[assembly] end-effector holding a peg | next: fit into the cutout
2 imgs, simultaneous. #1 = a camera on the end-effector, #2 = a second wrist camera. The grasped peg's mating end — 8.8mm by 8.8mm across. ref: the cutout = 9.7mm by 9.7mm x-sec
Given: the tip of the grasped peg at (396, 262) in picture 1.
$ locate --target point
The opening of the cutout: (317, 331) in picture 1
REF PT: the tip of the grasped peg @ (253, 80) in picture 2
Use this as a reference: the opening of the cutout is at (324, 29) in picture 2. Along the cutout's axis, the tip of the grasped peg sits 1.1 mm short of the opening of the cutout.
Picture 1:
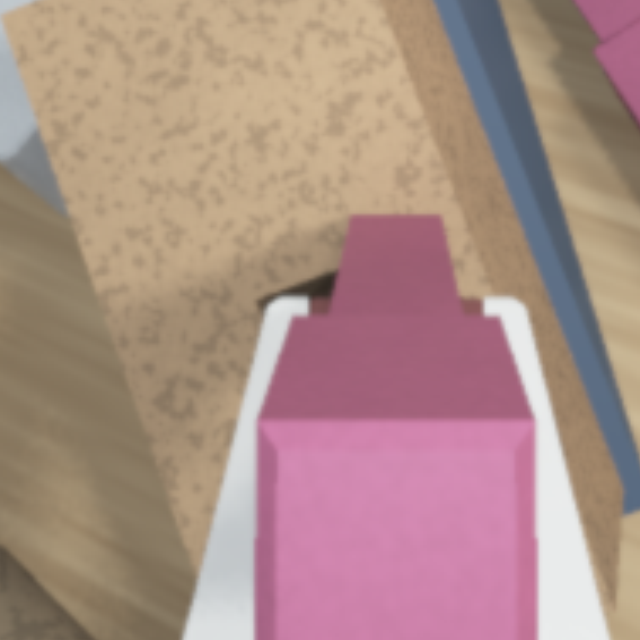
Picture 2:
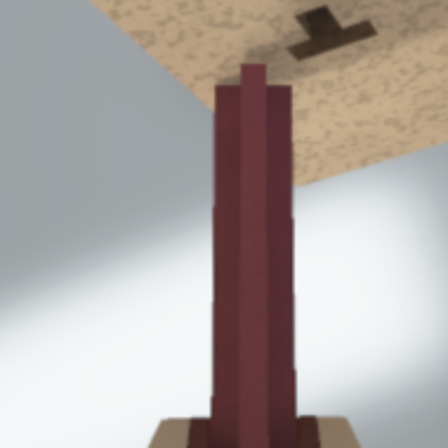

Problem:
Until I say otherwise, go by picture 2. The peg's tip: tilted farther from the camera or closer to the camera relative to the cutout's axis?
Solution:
Closer
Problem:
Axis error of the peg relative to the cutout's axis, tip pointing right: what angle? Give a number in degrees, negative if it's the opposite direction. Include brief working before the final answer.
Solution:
Tip at (253, 80)
30 mm back along its center line: (253, 348)
If it were straight, that would be at (301, 340)
The difference has a component of 49.3 px left
At about 9.88 px/mm, that's 49.3 / 9.88 = 5.0 mm
Its tail end leans asin(5.0 / 30) = 10° that way, so its tip points right
Answer: 10
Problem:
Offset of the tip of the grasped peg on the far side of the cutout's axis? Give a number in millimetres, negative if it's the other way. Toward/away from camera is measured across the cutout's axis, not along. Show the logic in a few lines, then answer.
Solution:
Picture 2: tip at (253, 80), cutout at (324, 29)
Picture 1: tip at (396, 262), cutout at (317, 331)
Let g be the gap along the axis, d the offset away from picture 2's camera, and s the offset to the right in picture 2
s ≈ -8.7 mm
In picture 2 it looks 3.7 mm out along the axis: 0.87 g + 0.49 d + 0.02 s = 3.7
In picture 1 it looks -9.6 mm out along the axis: 0.31 g - 0.65 d + 0.69 s = -9.6
Solving: g = 1.1 mm, d = 6.0 mm
Answer: 6.0
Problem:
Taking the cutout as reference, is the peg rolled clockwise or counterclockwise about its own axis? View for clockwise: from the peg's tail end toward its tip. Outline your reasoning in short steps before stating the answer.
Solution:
Across its tip, its midline runs from (213, 80) to (292, 80)
Matched to the cutout, that would run from (217, 85) to (290, 74)
So it's rolled about 21° clockwise
Answer: Clockwise
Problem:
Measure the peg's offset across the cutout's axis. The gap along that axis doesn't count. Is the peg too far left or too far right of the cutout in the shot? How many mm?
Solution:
Left, 8.7 mm
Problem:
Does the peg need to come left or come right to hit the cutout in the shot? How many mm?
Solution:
Right, 8.7 mm
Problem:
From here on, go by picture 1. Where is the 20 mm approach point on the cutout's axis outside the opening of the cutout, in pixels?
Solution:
(269, 390)
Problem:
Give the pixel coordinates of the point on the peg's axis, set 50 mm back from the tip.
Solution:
(396, 378)
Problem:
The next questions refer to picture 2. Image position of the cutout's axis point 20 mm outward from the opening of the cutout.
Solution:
(361, 201)
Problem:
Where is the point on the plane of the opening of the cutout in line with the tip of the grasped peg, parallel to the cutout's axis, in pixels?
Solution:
(251, 71)
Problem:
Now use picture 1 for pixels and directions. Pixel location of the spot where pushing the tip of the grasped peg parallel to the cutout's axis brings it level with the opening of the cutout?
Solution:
(398, 259)
